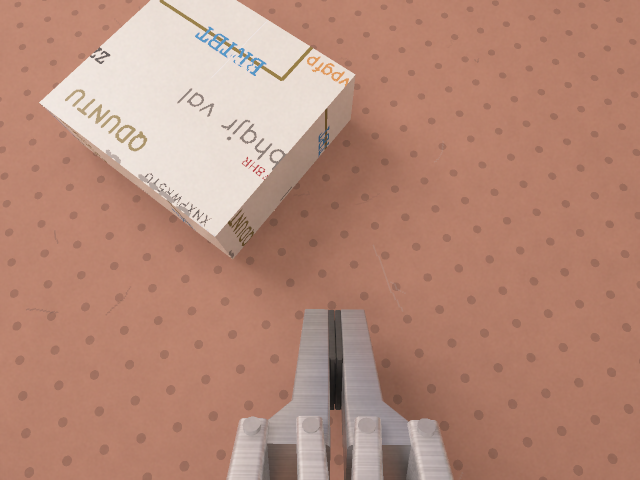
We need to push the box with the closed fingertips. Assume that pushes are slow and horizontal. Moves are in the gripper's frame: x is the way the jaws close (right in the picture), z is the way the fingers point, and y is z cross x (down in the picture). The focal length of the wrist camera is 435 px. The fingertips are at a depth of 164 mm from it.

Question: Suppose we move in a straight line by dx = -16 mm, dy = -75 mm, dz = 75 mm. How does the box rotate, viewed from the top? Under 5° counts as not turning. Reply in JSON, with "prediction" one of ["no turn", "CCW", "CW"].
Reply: {"prediction": "CCW"}
